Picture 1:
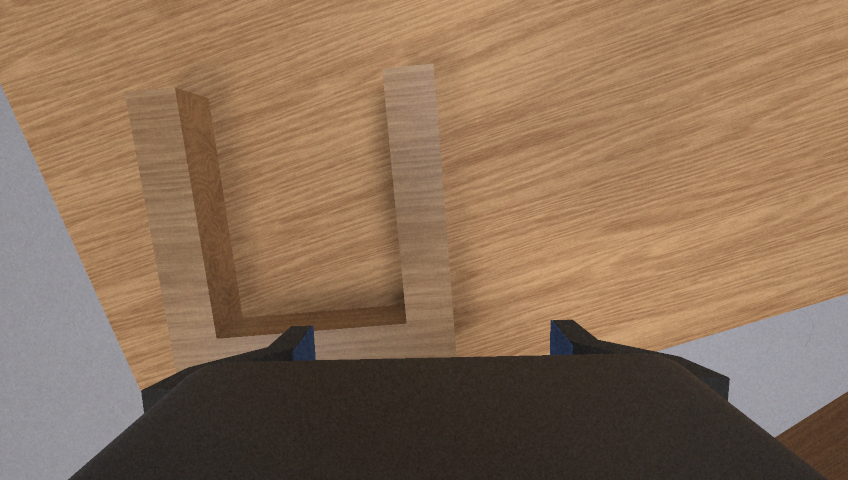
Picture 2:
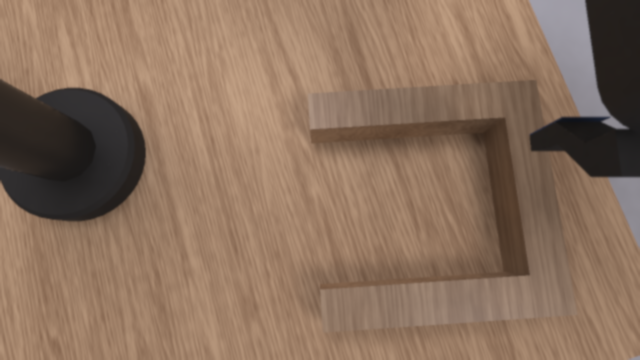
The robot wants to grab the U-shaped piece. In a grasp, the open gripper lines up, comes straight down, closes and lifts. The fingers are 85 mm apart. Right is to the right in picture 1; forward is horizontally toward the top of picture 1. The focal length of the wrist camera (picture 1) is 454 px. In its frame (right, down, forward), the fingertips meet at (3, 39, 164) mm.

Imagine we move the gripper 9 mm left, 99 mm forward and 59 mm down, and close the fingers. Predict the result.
The fingers miss it, and close on air.

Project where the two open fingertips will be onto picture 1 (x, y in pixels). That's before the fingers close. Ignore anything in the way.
(318, 92) and (504, 87)

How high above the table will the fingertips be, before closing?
37 mm

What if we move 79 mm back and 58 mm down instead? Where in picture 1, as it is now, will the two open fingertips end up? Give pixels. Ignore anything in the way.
(348, 450) and (513, 447)

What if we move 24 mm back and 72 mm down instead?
(350, 339) and (511, 336)

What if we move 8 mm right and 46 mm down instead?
(356, 311) and (541, 307)

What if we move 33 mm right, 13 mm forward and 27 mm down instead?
(409, 295) and (613, 290)
